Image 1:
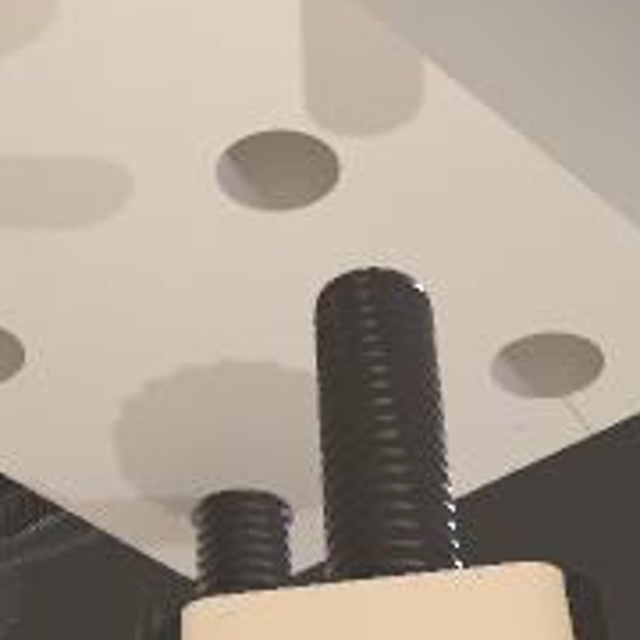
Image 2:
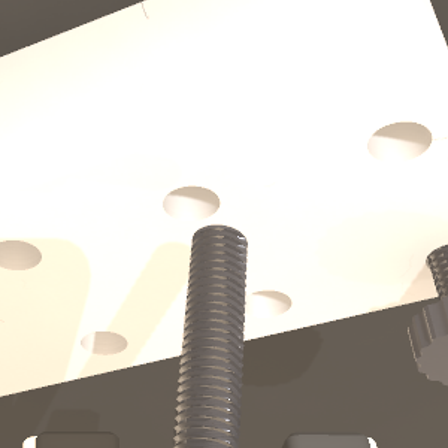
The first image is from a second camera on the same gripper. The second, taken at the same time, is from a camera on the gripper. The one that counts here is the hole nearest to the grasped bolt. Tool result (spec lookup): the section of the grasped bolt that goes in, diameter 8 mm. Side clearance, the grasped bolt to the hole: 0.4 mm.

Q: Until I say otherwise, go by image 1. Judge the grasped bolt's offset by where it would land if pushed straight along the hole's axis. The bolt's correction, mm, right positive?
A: -5.7 mm

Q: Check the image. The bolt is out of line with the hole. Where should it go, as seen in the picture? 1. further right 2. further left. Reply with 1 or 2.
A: 2

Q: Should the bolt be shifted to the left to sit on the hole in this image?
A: Yes

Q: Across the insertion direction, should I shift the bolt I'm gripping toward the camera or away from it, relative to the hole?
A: I should shift it toward the camera.

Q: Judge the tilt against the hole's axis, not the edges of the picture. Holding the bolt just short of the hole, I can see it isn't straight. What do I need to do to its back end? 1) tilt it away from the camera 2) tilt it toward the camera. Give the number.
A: 1
